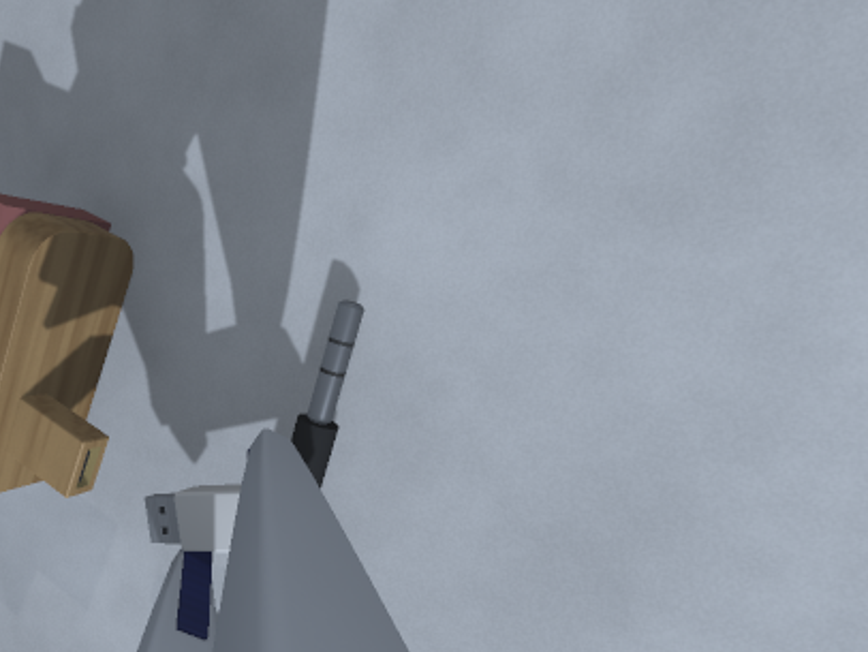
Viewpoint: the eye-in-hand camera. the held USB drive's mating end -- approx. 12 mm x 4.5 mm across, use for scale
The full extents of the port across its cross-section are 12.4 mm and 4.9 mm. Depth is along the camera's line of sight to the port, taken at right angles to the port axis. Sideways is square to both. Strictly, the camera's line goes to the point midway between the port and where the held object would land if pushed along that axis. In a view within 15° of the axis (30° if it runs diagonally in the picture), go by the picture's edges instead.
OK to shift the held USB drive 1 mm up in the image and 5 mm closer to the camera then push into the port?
Not yet. Swing the held USB drive's rear end 26° down in the image and 23° farther from the camera, pivoting on its tip. Then make that move, and guide it straight in.
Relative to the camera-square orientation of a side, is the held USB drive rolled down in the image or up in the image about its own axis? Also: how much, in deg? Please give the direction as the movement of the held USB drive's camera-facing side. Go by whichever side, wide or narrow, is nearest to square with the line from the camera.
Down, 14°
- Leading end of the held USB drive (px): (152, 518)
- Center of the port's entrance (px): (88, 467)
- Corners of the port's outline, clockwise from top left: (88, 449), (101, 446), (88, 485), (75, 489)
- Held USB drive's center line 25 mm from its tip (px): (230, 517)
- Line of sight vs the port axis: 58°
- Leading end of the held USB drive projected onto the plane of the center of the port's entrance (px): (94, 475)
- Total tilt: 34°
